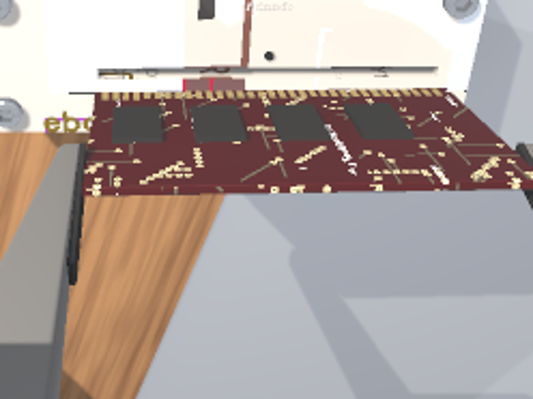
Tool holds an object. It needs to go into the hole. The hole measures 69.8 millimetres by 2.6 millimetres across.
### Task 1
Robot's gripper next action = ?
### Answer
Swing the object's back end 4° left and 11° to the far side, pivoting on its leading end. Then slide it straight in.
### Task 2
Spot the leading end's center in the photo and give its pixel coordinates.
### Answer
[271, 93]
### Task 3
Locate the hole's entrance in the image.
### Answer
[267, 72]
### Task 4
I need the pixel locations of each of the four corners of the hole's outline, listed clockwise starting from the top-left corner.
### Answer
[99, 68], [436, 66], [434, 77], [99, 79]
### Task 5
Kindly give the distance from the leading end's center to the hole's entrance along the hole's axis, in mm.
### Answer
7.9 mm
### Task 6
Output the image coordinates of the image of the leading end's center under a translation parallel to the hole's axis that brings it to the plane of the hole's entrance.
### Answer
[266, 72]
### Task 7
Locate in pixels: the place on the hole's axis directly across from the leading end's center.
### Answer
[273, 93]
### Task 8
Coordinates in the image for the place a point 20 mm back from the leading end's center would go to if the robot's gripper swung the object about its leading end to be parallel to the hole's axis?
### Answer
[288, 156]
